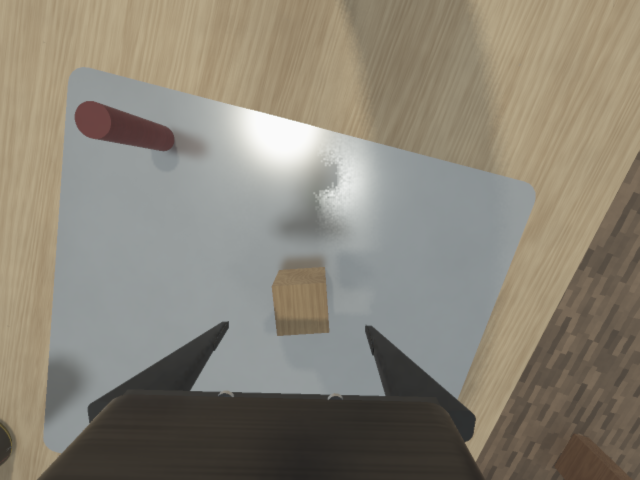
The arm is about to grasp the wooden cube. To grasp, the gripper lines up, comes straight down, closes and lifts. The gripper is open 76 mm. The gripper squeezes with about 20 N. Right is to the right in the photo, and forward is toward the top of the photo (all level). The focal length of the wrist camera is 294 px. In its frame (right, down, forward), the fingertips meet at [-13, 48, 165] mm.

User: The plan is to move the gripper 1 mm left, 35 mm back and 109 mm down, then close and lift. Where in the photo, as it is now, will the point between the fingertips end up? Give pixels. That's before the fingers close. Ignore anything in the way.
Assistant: [305, 304]

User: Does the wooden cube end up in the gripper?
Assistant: Yes.
